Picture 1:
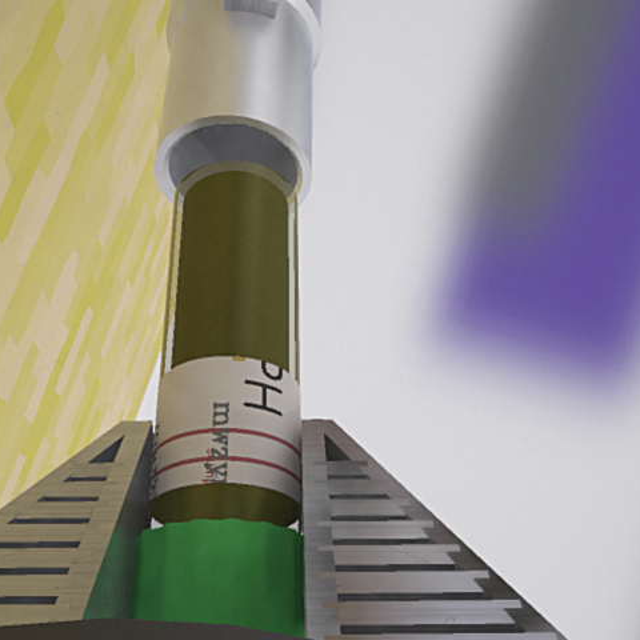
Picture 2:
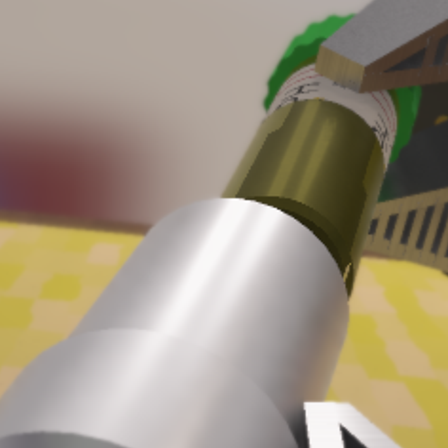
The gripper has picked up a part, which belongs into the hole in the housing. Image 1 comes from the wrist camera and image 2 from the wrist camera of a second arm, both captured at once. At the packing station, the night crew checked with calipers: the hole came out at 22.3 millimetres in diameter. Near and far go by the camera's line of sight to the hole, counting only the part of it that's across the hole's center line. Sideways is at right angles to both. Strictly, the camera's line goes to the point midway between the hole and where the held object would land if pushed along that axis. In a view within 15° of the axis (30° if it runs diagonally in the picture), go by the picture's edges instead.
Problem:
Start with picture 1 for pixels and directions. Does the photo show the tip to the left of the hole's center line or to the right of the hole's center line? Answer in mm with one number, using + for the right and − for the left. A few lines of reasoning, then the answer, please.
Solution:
Tip at [236, 200], hole at [233, 176]
Gap along the axis ≈ 7.7 mm
Pushed straight in, it lands at [238, 166]
Its miss has a component of 5.1 px to the right
Scale that way ≈ 5.88 px/mm
Offset = 5.1 / 5.88 = 0.9 mm
=> 0.9

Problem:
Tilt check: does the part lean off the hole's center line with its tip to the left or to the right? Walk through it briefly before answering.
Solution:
Tip at [236, 200]
50 mm back along its center line: [226, 482]
If it were straight, that would be at [214, 477]
The difference has a component of 12.5 px to the right
At about 7.43 px/mm, that's 12.5 / 7.43 = 1.7 mm
Its rear end leans asin(1.7 / 50) = 2° that way, so its tip points to the left
=> Left

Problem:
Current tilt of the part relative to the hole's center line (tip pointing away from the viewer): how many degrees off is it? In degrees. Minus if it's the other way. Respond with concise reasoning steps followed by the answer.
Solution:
If it were straight, the part would be seen about 47° from end-on
It's seen about 49° from end-on
Its rear end leans 49 - 47 = 2° away from the viewer, so its tip points toward the viewer
=> -2

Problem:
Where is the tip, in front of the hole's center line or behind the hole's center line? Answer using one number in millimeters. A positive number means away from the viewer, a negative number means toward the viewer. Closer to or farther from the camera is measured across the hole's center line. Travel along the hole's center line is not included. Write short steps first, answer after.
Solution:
Picture 1: tip at [236, 200], hole at [233, 176]
Picture 2: tip at [271, 275], hole at [236, 305]
Let g be the gap along the axis, d the offset away from picture 1's camera, and s the offset to the right in picture 1
s ≈ 0.9 mm
In picture 1 it looks 3.7 mm out along the axis: 0.72 g + 0.7 d = 3.7
In picture 2 it looks 2.1 mm across the axis (right is positive): -0.94 d - 0.34 s = 2.1
Solving: g = 7.6 mm, d = -2.6 mm
=> -2.6
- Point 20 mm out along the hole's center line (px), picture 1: [225, 267]
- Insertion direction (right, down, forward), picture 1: [0.02, -0.85, 0.52]
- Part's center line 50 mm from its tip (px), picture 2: [329, 132]
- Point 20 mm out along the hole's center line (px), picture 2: [271, 238]
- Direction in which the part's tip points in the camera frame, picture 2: [-0.22, 0.46, -0.86]
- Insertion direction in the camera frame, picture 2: [-0.24, 0.43, -0.87]
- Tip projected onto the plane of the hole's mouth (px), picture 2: [257, 302]
